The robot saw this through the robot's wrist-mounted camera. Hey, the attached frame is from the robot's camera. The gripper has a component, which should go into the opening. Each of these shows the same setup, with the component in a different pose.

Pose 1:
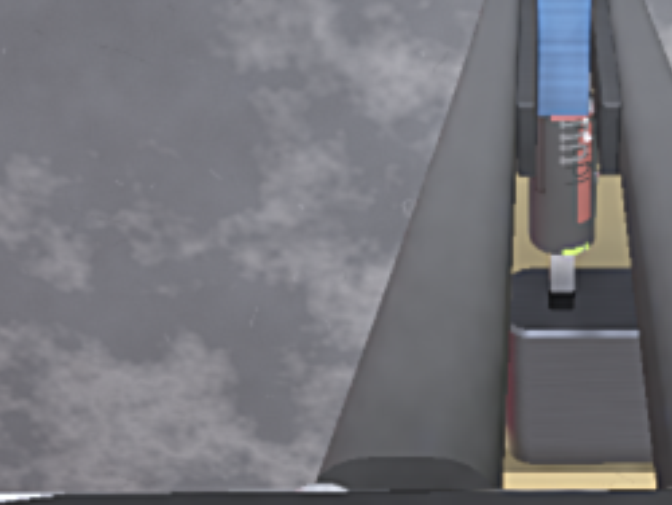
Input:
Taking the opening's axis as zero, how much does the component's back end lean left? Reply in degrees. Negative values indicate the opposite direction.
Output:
0.0
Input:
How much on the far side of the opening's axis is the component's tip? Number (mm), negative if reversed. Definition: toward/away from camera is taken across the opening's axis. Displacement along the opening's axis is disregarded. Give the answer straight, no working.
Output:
0.0
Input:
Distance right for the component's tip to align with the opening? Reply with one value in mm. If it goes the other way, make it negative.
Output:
0.0
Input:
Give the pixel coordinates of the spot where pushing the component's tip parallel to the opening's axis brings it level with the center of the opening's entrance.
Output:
(561, 299)

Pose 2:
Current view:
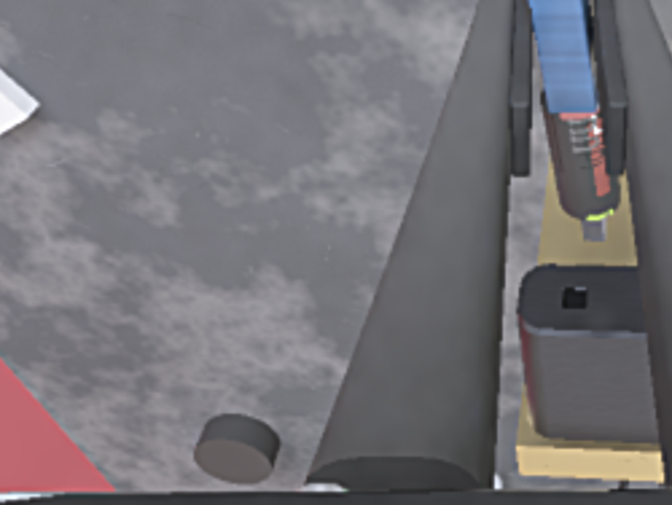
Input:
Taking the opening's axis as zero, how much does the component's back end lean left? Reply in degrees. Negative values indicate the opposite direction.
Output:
3.9
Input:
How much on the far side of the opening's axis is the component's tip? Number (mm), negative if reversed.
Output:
7.4
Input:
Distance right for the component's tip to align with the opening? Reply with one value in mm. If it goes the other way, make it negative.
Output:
-4.6
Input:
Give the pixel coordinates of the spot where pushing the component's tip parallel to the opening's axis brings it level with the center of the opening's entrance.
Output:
(596, 265)

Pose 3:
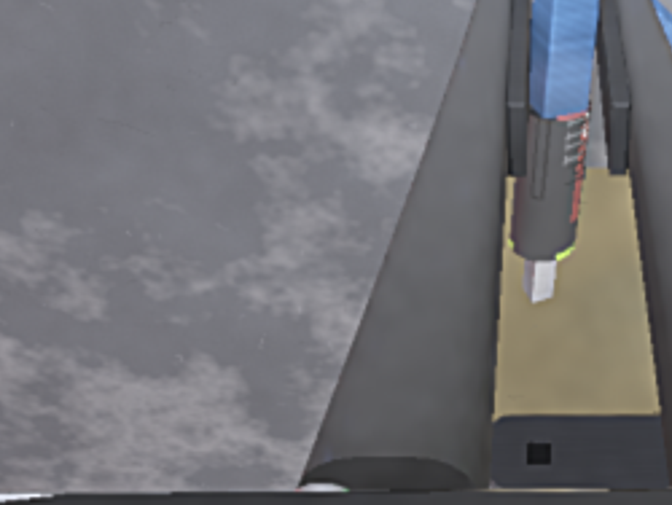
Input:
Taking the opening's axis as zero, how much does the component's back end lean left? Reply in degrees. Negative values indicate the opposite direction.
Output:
-4.9
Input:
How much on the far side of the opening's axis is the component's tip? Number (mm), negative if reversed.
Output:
3.4
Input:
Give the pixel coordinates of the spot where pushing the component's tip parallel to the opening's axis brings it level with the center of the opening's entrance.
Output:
(538, 436)

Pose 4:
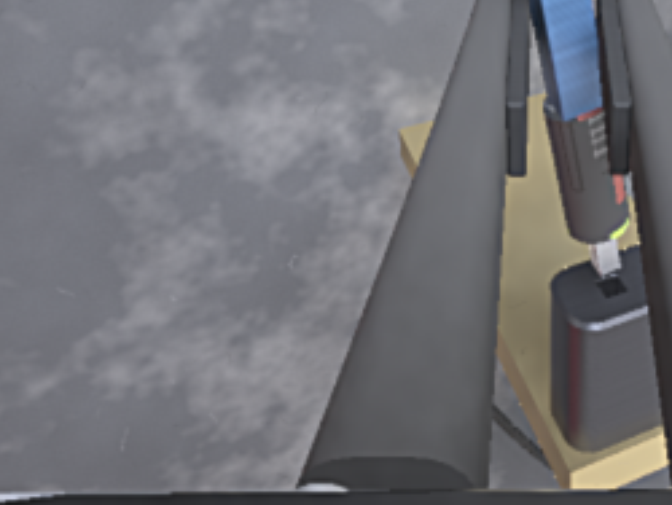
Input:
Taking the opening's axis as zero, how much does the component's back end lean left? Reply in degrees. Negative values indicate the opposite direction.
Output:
8.4
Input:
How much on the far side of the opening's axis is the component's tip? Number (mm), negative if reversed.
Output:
-2.8
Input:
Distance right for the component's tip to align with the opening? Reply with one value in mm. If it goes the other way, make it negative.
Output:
1.2
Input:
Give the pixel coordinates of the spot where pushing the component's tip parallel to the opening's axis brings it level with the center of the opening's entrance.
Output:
(604, 296)

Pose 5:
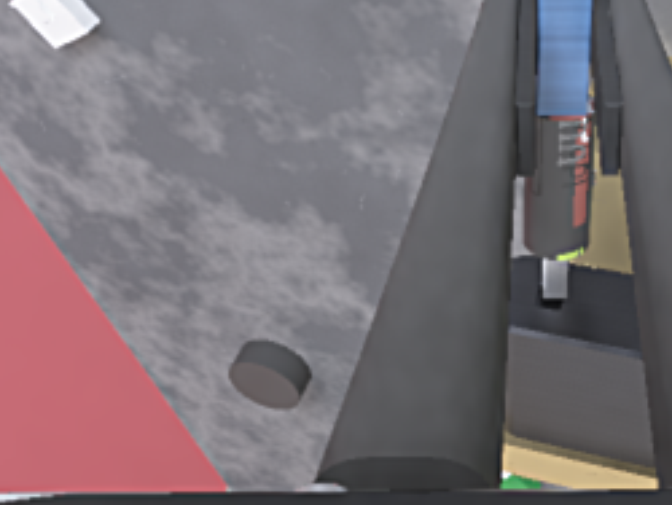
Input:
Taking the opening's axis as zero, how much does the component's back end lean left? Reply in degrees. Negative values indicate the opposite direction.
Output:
-3.8
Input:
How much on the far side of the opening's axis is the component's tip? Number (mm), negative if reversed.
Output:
0.9
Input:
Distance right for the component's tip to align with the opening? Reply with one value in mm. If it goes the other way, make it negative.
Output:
-0.8
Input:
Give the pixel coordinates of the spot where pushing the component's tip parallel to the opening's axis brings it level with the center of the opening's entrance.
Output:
(554, 292)

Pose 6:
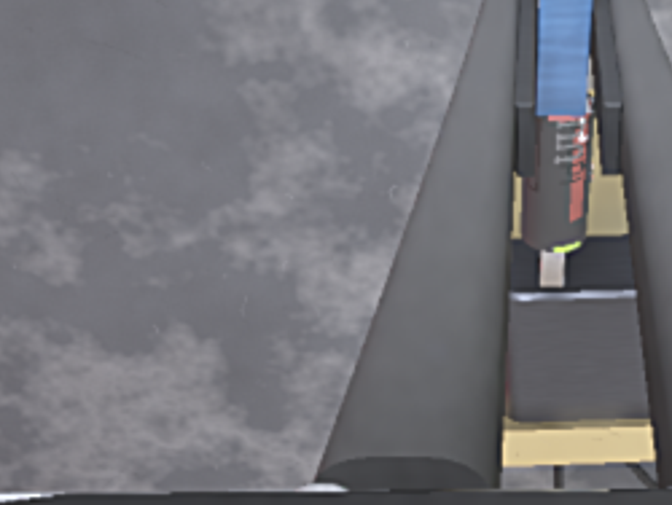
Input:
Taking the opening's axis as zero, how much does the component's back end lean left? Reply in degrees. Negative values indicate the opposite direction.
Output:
-2.1
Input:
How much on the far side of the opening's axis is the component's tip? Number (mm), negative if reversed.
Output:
-9.2
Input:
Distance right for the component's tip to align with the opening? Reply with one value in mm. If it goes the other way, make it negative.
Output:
-0.1
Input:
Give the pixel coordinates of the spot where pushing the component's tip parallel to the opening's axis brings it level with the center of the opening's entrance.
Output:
(551, 301)

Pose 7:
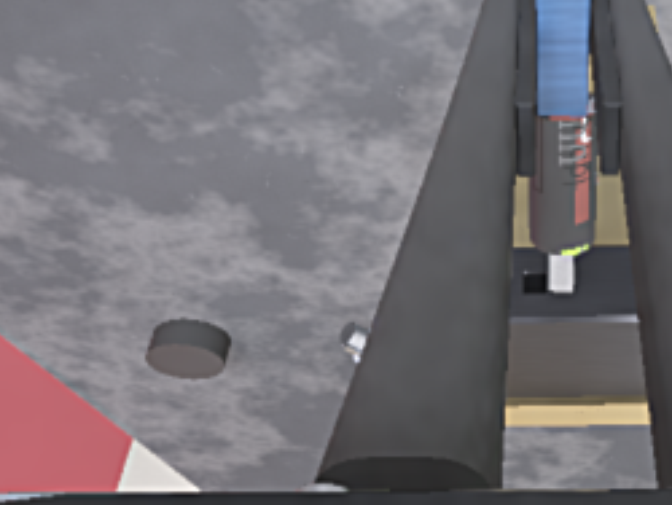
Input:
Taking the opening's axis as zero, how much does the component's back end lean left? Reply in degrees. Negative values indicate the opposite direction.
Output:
-1.4
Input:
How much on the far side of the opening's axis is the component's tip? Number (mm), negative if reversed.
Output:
-8.4
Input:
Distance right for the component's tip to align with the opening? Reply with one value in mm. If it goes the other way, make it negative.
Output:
-5.1
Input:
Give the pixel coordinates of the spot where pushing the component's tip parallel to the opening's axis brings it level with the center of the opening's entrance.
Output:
(562, 323)

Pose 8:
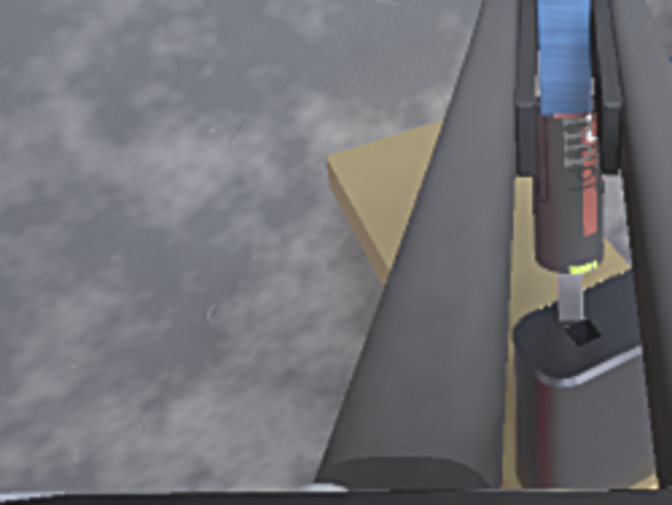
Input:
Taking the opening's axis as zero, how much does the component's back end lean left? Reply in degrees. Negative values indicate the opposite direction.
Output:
2.0
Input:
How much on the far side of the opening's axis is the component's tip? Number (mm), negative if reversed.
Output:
3.4
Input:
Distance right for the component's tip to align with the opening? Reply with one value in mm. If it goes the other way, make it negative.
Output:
2.1
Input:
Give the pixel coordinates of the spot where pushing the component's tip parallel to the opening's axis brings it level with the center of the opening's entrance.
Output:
(570, 315)
